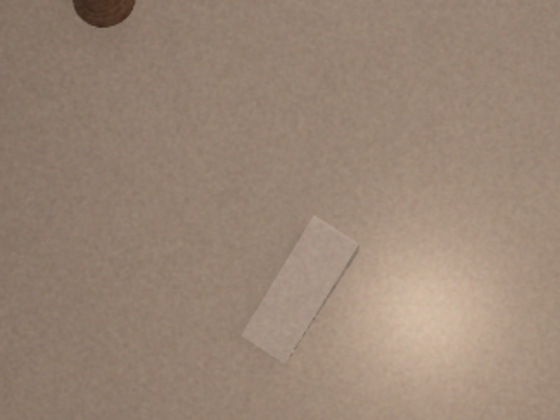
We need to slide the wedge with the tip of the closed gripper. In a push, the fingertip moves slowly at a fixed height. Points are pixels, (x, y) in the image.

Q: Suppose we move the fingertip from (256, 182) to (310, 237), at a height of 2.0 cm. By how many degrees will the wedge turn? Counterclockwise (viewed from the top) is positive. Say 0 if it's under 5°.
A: -11
